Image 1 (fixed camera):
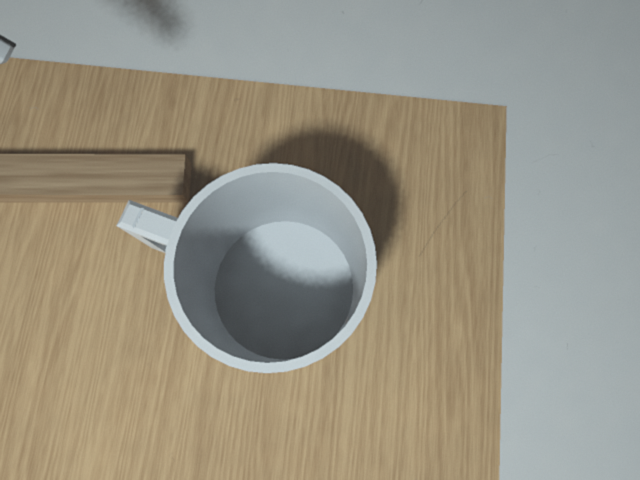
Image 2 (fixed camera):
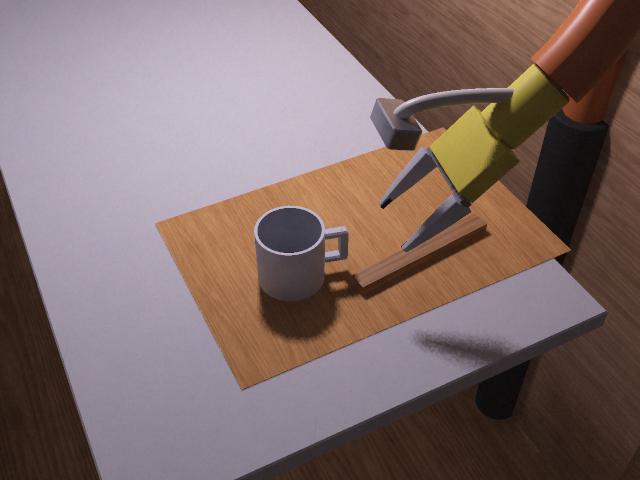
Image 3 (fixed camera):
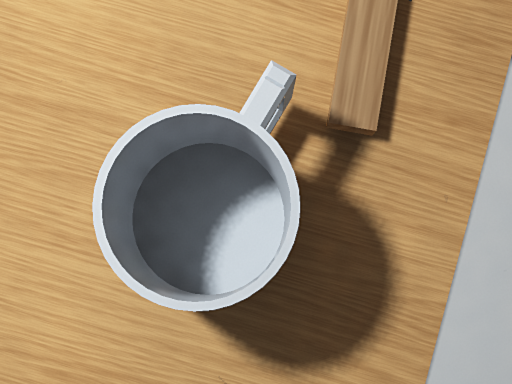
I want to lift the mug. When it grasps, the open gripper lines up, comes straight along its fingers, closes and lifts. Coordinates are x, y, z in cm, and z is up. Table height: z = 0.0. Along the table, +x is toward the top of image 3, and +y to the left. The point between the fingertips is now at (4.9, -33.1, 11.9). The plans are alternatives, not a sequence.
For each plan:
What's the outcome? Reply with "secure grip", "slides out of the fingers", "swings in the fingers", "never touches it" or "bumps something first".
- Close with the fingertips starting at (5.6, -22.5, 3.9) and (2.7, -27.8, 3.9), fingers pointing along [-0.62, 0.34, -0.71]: secure grip
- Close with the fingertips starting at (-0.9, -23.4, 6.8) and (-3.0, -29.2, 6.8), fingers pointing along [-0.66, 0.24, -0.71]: secure grip
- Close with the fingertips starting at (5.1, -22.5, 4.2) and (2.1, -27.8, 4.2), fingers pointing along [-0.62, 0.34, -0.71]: secure grip
